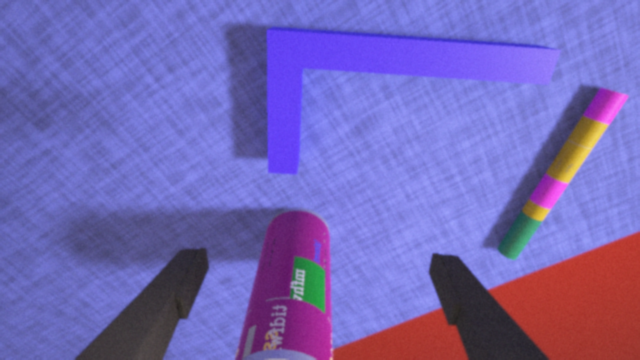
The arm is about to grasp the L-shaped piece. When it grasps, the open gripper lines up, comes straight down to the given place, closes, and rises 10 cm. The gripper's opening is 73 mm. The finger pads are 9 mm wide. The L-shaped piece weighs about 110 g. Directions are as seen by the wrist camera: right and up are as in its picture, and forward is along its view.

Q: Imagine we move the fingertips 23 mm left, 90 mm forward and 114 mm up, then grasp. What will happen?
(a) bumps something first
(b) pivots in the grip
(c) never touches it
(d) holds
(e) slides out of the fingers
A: a

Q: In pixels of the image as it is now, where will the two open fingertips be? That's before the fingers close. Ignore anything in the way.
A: (217, 29) and (342, 31)

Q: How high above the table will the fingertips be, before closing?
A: 18 mm

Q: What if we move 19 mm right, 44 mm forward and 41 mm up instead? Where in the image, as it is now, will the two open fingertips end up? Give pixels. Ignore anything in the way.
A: (281, 146) and (441, 150)

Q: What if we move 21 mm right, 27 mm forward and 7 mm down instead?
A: (281, 259) and (461, 263)

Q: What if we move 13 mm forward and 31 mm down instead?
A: (219, 334) and (419, 339)

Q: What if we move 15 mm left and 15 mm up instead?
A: (161, 213) and (383, 217)
